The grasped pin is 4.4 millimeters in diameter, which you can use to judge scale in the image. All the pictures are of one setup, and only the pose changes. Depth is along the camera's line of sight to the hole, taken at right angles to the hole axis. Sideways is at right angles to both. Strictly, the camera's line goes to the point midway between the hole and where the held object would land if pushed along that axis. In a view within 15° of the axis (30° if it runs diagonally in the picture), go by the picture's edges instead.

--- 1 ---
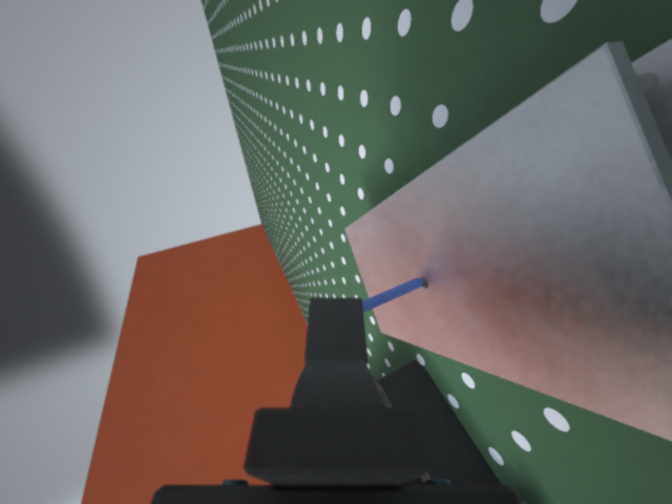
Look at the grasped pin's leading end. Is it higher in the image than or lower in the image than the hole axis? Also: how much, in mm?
higher, 1.0 mm
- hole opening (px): (423,282)

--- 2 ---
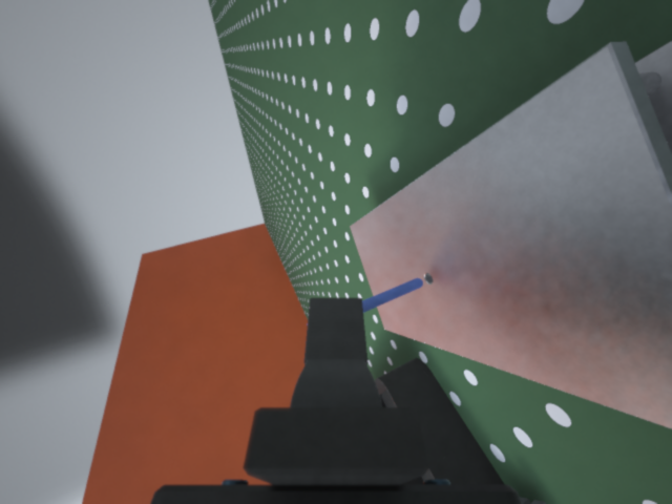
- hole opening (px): (428,278)

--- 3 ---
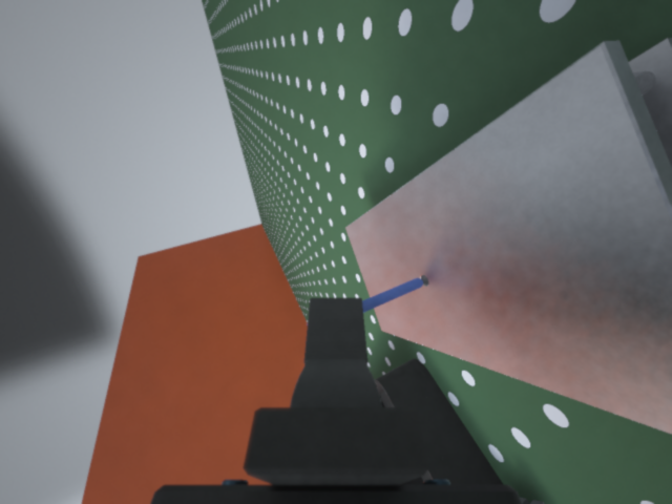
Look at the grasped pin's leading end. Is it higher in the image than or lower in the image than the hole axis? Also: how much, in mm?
0.0 mm
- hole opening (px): (424,280)

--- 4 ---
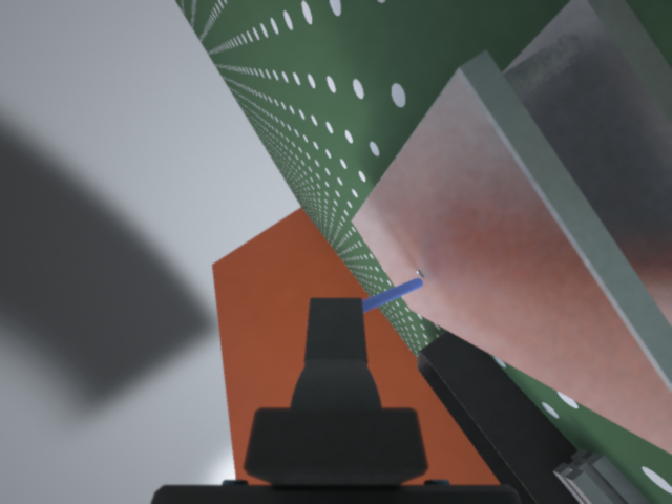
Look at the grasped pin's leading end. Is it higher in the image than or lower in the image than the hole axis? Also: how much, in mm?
lower, 2.8 mm
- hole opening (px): (420,274)

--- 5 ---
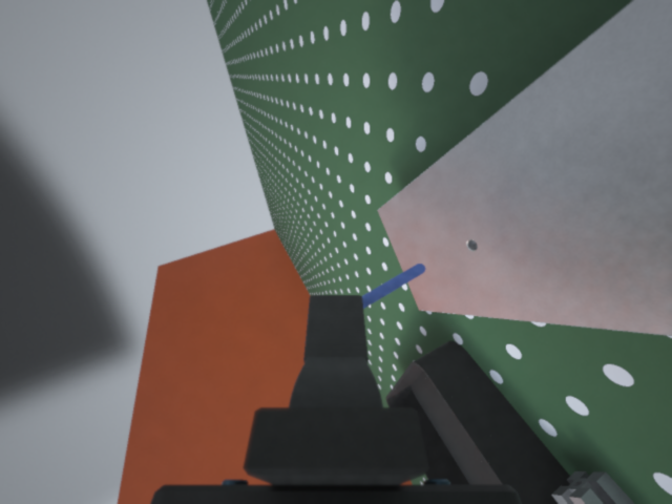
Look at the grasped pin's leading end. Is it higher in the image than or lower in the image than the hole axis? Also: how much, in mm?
higher, 0.2 mm
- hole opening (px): (471,245)

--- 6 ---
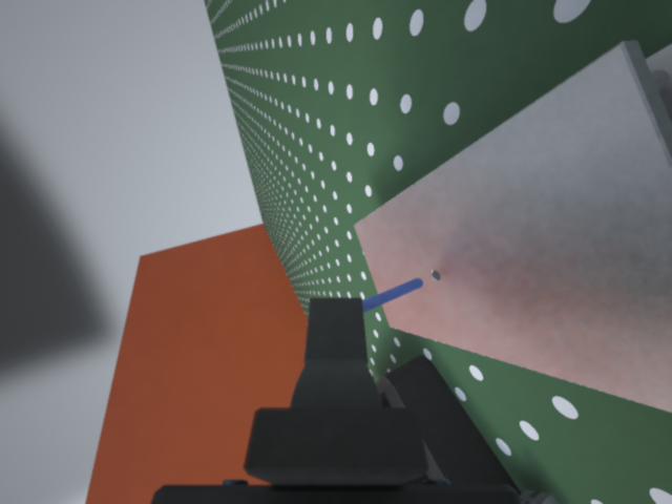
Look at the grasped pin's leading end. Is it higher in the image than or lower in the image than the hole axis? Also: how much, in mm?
0.0 mm
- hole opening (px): (435,275)

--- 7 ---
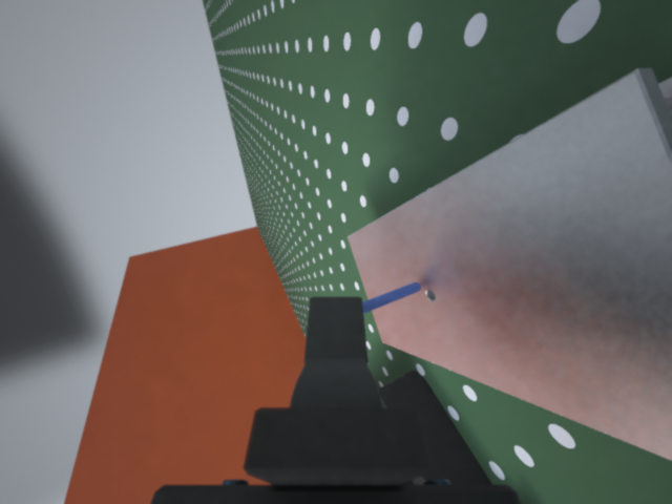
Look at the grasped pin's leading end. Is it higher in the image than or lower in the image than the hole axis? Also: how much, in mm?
higher, 5.5 mm
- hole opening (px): (430,295)

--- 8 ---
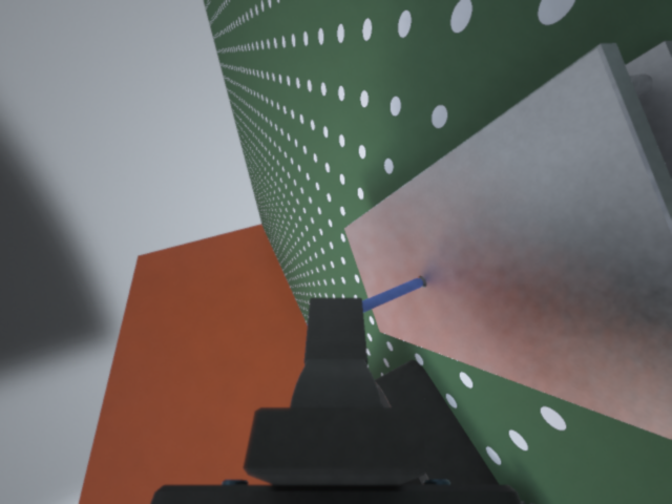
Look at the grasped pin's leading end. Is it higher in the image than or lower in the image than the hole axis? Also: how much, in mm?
higher, 0.2 mm
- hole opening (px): (422,281)
